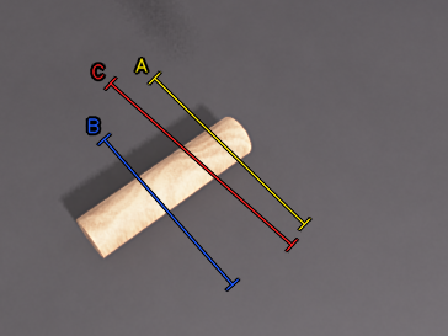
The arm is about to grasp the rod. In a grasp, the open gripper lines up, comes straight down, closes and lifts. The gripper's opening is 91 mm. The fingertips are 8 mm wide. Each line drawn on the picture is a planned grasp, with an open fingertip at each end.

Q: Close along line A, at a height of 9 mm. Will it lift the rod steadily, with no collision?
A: Yes.
